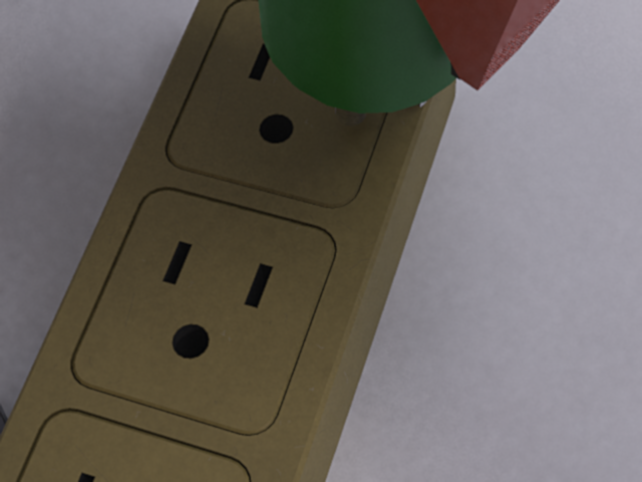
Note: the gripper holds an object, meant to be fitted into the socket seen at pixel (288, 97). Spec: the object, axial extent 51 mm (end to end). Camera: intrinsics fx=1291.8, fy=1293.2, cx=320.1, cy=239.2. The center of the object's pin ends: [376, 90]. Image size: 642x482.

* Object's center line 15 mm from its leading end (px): [378, 32]
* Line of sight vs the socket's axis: 34 degrees
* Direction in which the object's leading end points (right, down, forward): [0.02, 0.45, 0.90]
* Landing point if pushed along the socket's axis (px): [377, 96]
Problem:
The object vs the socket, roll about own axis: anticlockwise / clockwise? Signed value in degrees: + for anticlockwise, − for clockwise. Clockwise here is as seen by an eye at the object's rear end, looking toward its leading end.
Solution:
-25
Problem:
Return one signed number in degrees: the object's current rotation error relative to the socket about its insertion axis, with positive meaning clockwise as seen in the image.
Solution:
25
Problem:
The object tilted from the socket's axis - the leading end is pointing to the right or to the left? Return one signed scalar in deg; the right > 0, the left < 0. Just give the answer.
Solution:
-3
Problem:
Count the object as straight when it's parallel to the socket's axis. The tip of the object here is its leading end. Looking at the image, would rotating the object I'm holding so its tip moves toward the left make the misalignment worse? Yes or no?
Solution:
Yes
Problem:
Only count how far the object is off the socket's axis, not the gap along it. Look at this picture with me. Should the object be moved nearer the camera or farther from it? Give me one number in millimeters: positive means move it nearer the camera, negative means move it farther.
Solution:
-1.6 mm
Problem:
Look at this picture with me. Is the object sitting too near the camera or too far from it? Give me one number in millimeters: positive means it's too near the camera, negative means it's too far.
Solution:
+1.6 mm
